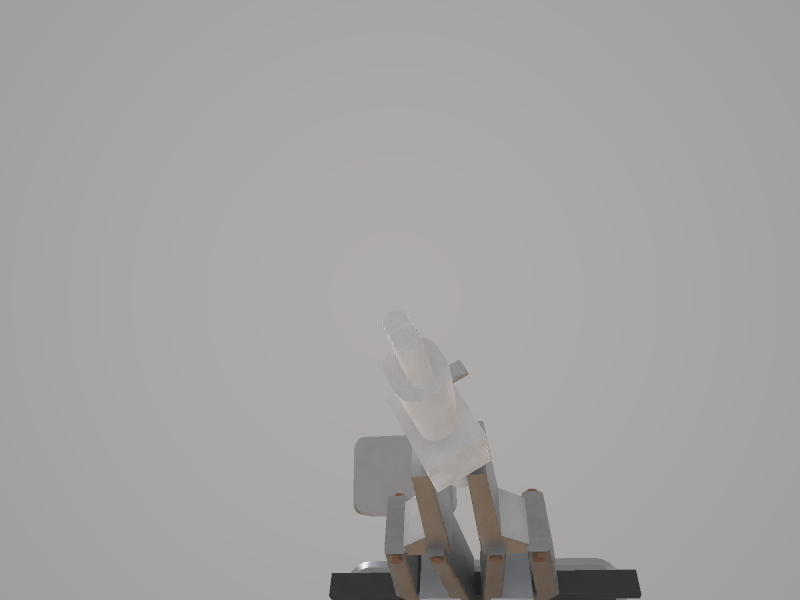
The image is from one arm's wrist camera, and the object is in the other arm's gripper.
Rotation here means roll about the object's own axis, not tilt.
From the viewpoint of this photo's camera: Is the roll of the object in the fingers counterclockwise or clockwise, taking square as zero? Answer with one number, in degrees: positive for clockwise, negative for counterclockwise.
-28
